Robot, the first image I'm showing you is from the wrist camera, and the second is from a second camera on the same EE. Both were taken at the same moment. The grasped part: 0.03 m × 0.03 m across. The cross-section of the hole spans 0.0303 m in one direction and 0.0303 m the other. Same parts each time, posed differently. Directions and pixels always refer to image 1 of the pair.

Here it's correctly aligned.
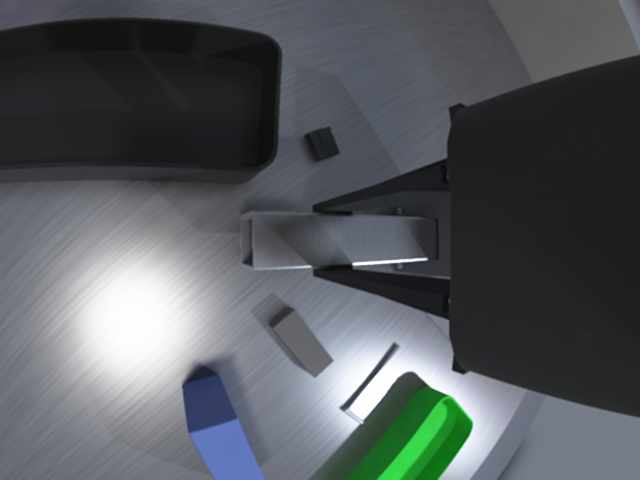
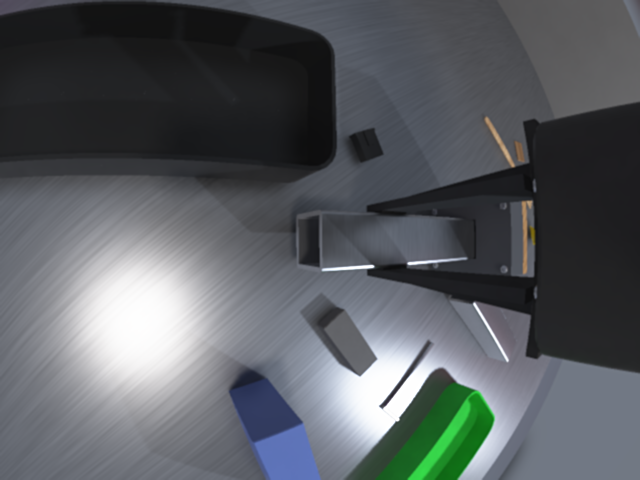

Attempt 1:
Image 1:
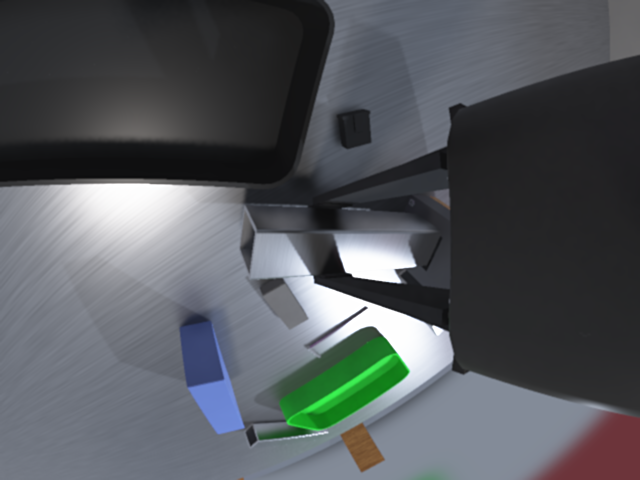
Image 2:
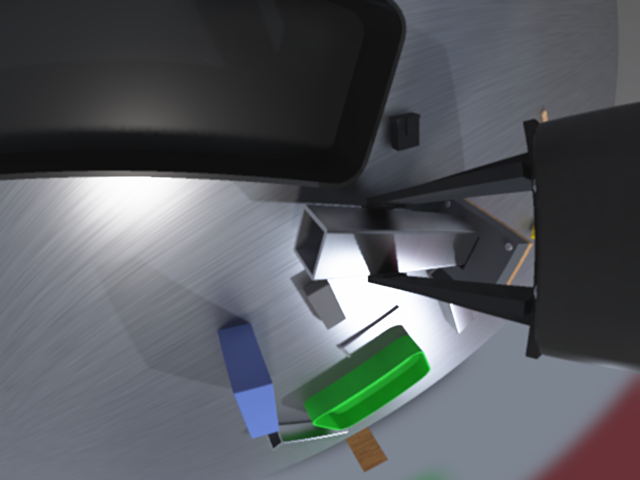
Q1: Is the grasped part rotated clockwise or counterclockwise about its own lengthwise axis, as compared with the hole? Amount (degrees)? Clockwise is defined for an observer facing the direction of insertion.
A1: counterclockwise, 1°

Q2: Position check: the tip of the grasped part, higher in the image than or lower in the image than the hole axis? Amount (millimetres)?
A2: higher, 4.0 mm

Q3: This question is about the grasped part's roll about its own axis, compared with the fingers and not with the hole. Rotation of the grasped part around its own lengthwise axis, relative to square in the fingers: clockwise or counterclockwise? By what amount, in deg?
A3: clockwise, 31°

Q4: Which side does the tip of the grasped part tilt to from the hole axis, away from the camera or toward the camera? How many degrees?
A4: 0°
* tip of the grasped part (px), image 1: (421, 239)
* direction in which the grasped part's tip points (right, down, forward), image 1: [0.88, -0.01, 0.47]

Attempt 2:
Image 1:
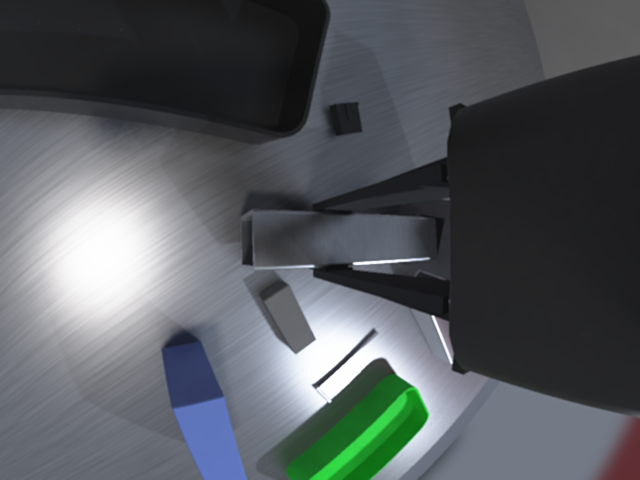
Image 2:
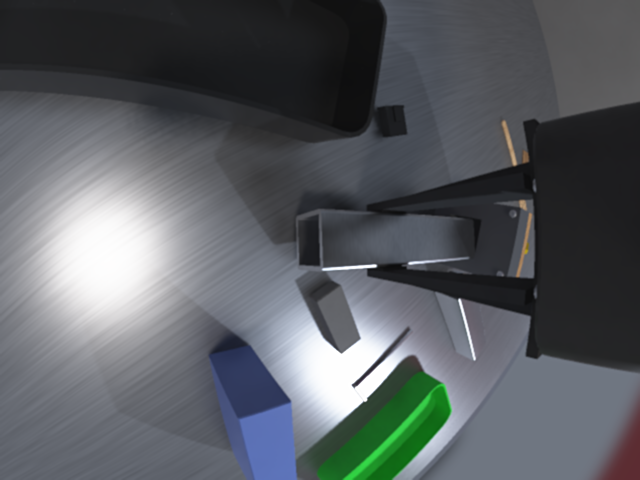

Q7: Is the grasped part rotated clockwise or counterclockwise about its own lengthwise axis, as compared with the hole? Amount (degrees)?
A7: counterclockwise, 14°

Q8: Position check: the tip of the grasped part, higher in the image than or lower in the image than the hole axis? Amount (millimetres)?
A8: lower, 3.7 mm

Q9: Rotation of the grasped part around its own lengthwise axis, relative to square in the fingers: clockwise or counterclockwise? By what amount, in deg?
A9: counterclockwise, 3°

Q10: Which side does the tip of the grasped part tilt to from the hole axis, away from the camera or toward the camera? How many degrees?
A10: toward, 5°
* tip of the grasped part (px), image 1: (421, 239)
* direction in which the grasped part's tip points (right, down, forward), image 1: [0.88, -0.01, 0.47]

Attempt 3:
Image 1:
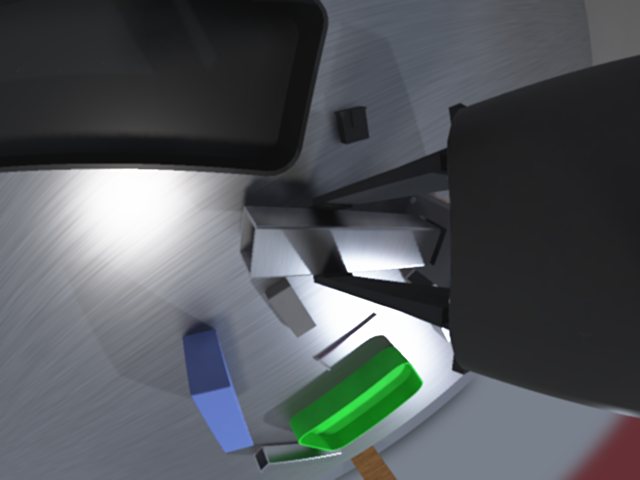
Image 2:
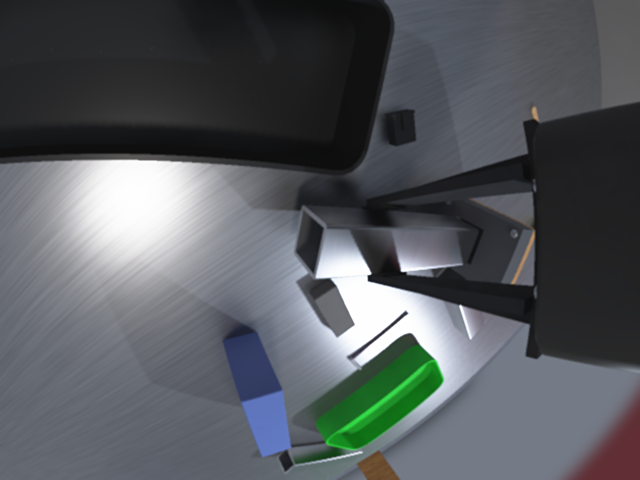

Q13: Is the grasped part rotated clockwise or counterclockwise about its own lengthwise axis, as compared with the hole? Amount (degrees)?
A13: 0°

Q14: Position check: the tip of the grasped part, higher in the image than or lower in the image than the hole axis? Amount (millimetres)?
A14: 0.0 mm

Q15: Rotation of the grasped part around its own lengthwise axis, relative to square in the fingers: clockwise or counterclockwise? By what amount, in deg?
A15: clockwise, 25°

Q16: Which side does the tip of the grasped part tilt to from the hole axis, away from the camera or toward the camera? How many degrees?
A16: 0°
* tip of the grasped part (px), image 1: (421, 239)
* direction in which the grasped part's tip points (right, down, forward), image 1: [0.88, -0.01, 0.47]
